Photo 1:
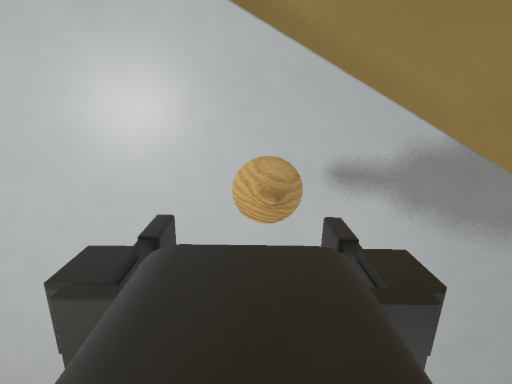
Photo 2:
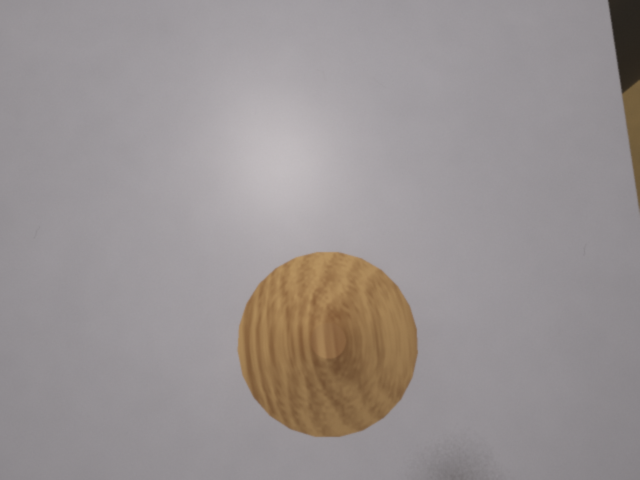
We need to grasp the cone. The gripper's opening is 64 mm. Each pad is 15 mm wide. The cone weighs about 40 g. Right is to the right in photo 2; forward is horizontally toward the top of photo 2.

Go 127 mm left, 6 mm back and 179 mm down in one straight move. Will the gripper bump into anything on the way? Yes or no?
No
